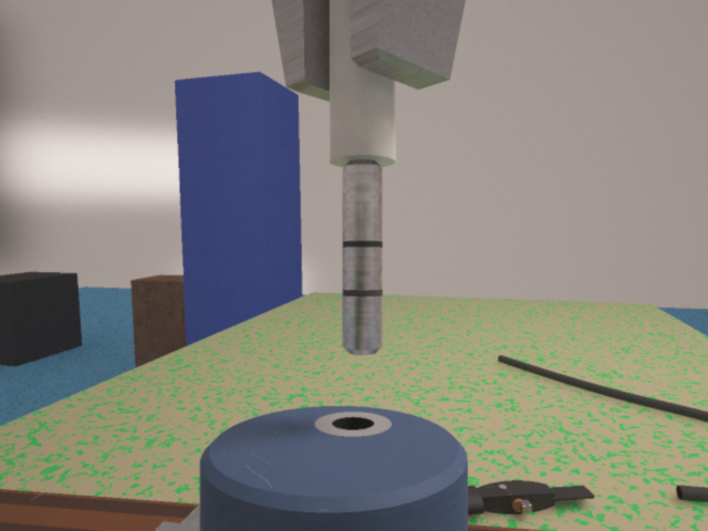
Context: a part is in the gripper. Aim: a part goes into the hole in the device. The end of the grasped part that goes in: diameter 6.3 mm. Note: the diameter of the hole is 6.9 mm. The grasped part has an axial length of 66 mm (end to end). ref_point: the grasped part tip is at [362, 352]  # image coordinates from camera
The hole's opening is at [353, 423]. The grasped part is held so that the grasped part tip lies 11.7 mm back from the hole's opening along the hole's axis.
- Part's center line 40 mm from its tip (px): [362, 98]
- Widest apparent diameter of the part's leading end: 28 px
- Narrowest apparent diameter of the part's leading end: 5 px
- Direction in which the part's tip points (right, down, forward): [0.00, 1.00, 0.00]
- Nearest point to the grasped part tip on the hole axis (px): [353, 350]
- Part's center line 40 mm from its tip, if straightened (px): [362, 98]
